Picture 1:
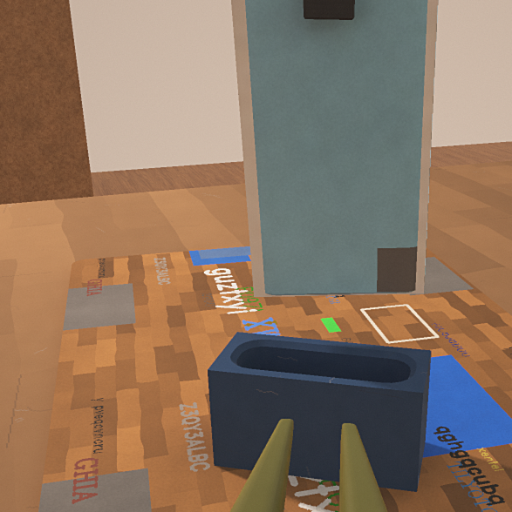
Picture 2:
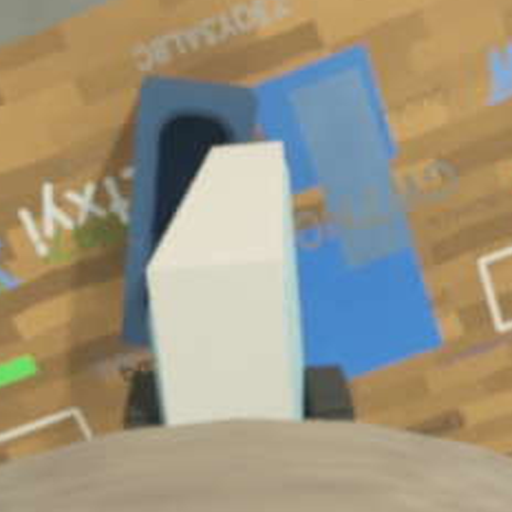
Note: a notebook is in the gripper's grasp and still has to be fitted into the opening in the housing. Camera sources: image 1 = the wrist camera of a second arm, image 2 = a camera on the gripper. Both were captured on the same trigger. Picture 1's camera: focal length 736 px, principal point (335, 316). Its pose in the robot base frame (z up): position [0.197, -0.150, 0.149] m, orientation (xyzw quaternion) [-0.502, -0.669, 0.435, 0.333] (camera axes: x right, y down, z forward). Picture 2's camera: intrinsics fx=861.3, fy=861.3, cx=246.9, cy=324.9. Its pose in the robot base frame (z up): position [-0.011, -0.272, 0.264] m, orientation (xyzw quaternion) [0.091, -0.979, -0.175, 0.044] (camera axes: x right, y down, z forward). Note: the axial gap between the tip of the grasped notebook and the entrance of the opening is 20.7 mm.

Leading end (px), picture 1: (339, 284)
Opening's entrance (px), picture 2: (186, 227)

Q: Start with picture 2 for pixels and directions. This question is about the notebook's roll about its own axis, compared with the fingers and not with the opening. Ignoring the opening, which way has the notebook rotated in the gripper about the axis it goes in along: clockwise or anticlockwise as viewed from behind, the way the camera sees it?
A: anticlockwise

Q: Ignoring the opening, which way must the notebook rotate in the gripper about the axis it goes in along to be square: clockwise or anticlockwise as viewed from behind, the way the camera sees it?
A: clockwise
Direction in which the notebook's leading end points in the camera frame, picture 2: [0.04, -0.34, 0.94]
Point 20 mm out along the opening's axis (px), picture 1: (322, 306)

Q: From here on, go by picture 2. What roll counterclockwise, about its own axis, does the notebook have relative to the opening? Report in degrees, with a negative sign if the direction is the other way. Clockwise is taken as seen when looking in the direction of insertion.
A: 12

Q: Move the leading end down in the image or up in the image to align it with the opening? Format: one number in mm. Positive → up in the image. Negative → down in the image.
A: 4.3

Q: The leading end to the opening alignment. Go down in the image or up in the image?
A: Up

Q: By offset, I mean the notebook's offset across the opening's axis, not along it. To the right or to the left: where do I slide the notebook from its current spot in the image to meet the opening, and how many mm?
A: To the left, 18.4 mm

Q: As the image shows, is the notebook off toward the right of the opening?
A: Yes
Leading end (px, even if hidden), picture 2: (258, 263)
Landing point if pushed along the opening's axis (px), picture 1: (339, 337)
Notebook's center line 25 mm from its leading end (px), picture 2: (255, 293)
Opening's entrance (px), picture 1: (322, 359)

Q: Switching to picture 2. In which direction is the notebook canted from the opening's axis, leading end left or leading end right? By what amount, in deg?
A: 5° right

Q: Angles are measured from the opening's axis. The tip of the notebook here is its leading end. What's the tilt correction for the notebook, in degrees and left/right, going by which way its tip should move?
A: 5° left
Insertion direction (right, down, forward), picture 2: [-0.05, -0.35, 0.94]
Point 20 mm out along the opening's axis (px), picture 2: (185, 247)
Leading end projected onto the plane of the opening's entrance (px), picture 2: (253, 242)
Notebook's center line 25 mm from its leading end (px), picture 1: (339, 218)

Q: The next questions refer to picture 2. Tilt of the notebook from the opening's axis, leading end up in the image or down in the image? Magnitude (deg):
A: 1° down

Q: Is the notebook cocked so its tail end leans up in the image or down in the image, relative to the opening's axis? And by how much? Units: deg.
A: 1° up
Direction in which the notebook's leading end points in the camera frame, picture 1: [0.01, 0.88, 0.48]

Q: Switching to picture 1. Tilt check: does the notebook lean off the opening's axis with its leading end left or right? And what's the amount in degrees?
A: 1° right
